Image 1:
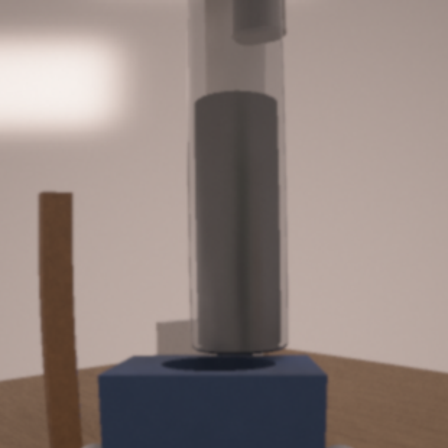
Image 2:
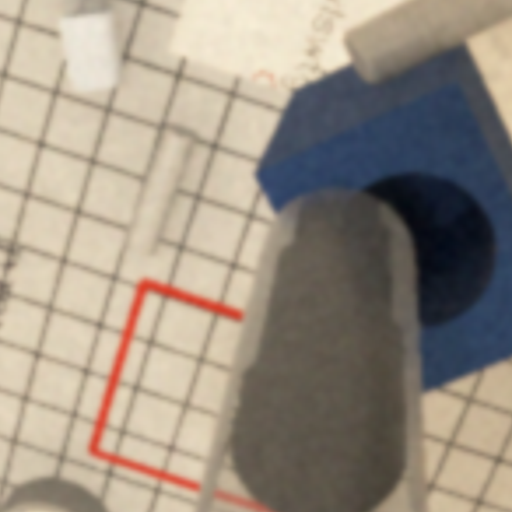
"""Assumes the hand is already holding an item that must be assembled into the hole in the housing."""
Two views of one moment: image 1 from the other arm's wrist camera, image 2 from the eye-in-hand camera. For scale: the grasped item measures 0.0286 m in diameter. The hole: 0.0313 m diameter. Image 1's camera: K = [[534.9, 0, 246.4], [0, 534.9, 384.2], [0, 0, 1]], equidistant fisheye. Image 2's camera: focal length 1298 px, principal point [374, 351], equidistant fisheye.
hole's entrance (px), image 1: [218, 363]
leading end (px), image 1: [239, 348]
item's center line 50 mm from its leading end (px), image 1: [237, 178]
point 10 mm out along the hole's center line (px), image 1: [218, 326]
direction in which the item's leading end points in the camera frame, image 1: [0.01, 0.98, 0.21]
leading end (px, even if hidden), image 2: [337, 259]
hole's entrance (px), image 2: [413, 252]
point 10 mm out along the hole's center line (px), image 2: [412, 271]
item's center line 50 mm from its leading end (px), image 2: [326, 375]
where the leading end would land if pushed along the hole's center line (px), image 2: [338, 254]
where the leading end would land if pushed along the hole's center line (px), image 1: [239, 357]
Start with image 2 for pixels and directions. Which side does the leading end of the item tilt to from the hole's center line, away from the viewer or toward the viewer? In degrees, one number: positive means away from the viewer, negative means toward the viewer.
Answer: 1
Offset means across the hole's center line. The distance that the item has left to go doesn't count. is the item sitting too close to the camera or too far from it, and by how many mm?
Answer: too far from the camera, 2.5 mm
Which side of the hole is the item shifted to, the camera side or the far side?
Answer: The far side, 2.5 mm.
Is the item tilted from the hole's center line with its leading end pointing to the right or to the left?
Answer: left
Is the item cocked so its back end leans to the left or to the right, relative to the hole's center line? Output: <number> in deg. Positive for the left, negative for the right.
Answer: -2
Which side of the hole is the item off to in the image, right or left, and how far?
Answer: Left, 13.9 mm
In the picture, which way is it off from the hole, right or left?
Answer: left
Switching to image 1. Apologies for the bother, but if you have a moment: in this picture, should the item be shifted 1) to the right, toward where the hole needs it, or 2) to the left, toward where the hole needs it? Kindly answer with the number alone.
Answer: 2
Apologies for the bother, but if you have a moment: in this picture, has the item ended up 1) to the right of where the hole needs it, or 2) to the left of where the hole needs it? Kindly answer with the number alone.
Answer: 1
